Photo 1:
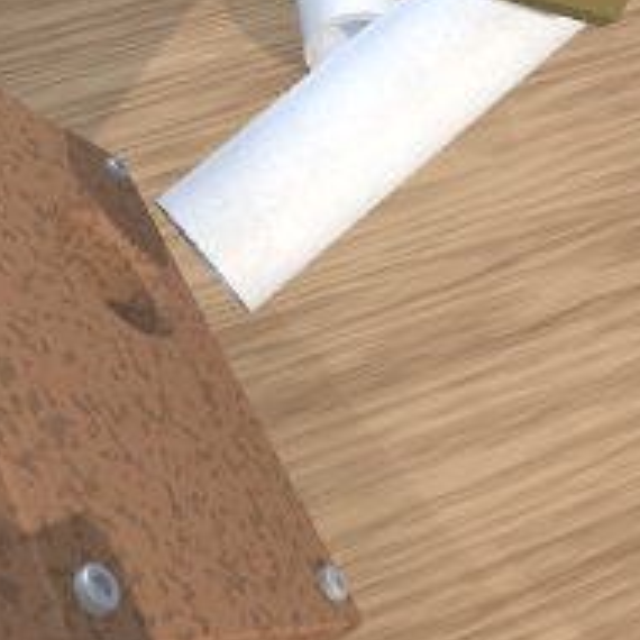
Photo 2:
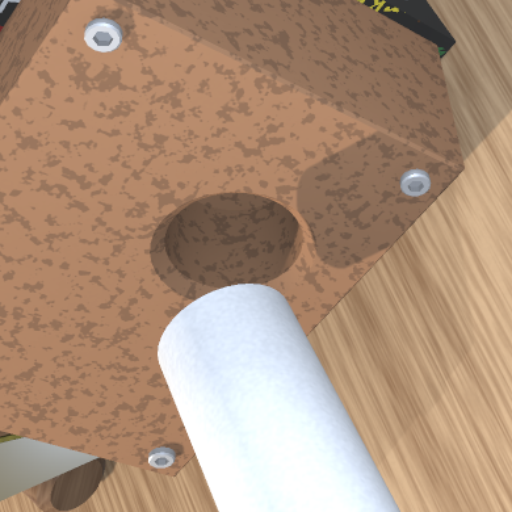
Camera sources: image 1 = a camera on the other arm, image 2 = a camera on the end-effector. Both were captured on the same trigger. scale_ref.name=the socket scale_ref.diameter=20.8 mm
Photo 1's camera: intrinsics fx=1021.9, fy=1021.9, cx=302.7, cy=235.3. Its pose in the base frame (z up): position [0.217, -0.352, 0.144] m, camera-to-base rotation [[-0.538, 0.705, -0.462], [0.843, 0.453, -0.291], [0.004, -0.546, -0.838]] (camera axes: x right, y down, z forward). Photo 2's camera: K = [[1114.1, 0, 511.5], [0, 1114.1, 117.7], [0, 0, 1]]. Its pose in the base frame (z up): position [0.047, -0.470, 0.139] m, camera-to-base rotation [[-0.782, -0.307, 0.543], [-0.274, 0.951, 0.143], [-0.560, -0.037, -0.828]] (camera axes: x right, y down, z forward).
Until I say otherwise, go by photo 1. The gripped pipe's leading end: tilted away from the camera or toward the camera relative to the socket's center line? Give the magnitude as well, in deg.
Toward, 19.3 deg

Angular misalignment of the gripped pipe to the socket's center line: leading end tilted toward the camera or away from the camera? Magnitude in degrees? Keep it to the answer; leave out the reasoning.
Toward, 19.3 deg

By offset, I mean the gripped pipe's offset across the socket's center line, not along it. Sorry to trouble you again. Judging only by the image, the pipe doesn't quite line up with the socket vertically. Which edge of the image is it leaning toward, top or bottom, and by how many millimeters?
Bottom, 6.5 mm

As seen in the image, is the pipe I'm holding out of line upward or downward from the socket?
downward

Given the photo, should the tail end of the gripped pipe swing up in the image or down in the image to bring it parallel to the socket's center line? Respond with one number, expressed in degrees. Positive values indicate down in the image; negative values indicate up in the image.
0.9

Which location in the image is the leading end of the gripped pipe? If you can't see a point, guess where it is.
(203, 257)

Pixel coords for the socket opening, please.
(117, 266)

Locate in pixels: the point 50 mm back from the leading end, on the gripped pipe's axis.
(468, 33)

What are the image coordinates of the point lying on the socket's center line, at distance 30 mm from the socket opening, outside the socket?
(280, 133)

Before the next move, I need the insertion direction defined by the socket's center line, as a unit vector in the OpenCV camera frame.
[-0.77, 0.61, 0.21]

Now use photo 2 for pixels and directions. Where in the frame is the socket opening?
(234, 251)

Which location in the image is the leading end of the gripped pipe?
(226, 335)

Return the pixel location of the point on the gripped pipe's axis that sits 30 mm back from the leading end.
(300, 494)

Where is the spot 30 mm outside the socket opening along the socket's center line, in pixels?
(232, 413)

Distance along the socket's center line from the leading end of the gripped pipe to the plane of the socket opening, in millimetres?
10.9 mm

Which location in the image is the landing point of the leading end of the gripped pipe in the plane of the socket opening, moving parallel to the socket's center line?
(227, 281)

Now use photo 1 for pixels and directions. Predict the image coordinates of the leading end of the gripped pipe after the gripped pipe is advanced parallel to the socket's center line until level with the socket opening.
(144, 304)
